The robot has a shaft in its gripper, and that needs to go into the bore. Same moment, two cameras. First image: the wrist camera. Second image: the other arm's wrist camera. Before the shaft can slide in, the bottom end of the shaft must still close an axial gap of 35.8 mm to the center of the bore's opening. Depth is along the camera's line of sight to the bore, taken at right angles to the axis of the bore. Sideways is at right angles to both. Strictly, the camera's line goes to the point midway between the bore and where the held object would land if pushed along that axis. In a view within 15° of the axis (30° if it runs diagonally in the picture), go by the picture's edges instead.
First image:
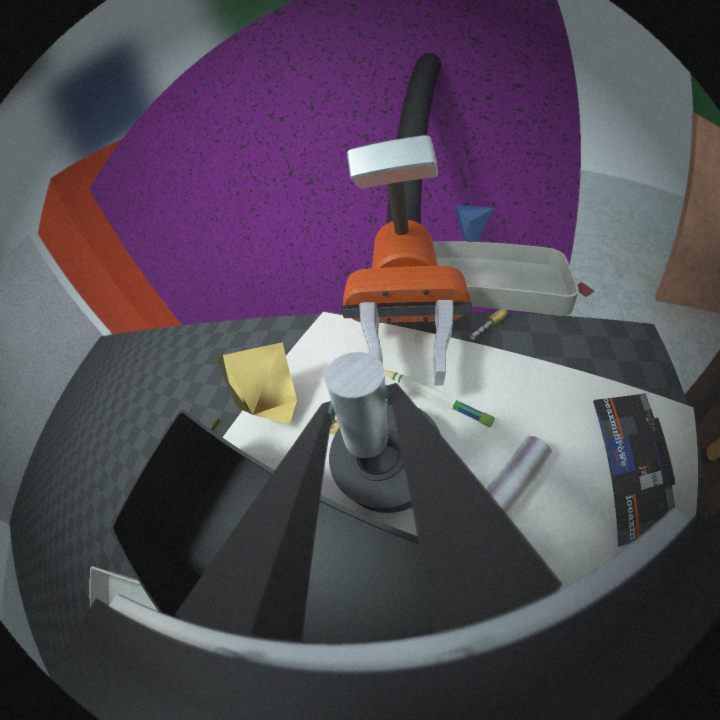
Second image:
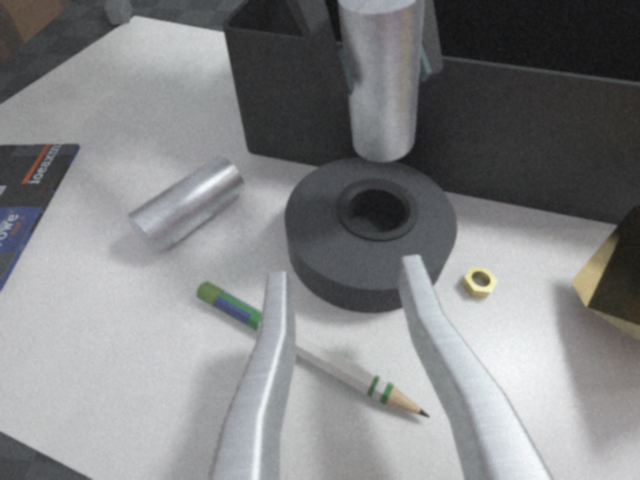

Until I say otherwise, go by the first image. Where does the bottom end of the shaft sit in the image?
(366, 438)
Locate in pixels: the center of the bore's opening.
(378, 453)
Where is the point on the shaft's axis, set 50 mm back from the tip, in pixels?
(356, 382)
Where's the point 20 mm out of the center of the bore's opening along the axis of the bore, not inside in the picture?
(371, 441)
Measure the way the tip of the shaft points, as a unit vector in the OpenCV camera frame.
[0.11, 0.69, 0.72]
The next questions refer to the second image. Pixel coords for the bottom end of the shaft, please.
(383, 139)
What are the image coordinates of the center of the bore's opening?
(377, 206)
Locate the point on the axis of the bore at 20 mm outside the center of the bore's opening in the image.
(382, 176)
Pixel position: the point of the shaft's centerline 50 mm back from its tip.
(381, 12)
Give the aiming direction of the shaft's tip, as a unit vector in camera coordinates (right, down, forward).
[0.15, 0.53, 0.84]
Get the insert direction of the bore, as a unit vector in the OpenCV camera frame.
[0.00, 0.60, 0.80]
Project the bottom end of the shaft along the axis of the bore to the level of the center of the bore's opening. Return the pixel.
(373, 199)
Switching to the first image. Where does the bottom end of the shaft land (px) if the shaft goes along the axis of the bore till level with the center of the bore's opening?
(379, 459)
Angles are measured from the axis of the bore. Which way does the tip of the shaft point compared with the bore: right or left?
Left
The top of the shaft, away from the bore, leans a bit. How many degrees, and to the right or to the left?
10° to the right
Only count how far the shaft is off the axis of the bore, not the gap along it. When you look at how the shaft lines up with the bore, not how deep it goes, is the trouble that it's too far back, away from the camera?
No
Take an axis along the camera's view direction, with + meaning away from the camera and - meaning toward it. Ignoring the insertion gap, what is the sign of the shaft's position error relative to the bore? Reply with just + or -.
-
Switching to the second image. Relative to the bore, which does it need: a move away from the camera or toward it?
toward
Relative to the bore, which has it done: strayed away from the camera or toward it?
away
